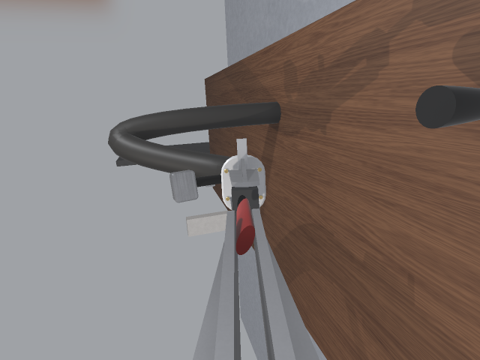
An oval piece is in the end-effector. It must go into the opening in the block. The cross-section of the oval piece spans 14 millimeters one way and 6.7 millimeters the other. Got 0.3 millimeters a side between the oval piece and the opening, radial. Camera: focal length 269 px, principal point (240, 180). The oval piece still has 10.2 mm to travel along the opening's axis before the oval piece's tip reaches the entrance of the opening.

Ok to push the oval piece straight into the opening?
No. Roll the oval piece 26° anticlockwise, as seen from its tail end. Then push it straight in.

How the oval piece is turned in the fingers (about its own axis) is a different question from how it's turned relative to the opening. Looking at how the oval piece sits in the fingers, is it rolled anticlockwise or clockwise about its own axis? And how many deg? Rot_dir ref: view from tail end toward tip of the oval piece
clockwise, 28°

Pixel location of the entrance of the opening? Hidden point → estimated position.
(242, 205)

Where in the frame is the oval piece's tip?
(242, 208)

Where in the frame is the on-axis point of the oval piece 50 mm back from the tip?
(244, 230)

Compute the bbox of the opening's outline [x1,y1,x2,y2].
[237, 195, 247, 215]

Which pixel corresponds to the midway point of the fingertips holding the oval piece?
(244, 221)

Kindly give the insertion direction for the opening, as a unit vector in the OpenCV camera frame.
[-0.01, -0.11, 0.99]

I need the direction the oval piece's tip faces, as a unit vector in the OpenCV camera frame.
[-0.01, -0.11, 0.99]

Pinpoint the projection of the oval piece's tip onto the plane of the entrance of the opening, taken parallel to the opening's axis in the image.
(242, 205)
